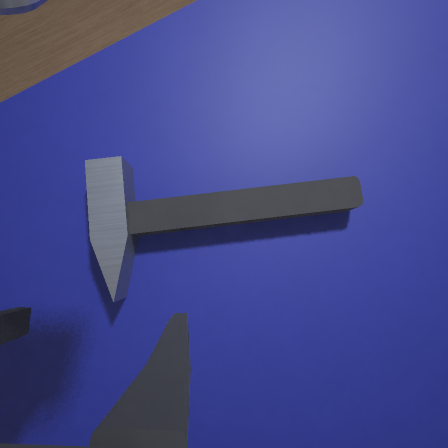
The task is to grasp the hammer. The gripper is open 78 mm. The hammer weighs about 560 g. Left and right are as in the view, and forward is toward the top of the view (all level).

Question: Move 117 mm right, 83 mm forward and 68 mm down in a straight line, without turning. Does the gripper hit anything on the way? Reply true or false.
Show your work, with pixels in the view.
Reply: Path of the gripper's tip: (101, 323) to (284, 199)
Height above the table: 76 mm to 8 mm
After 129 mm, a finger hits the hammer at (310, 209).
Answer: true
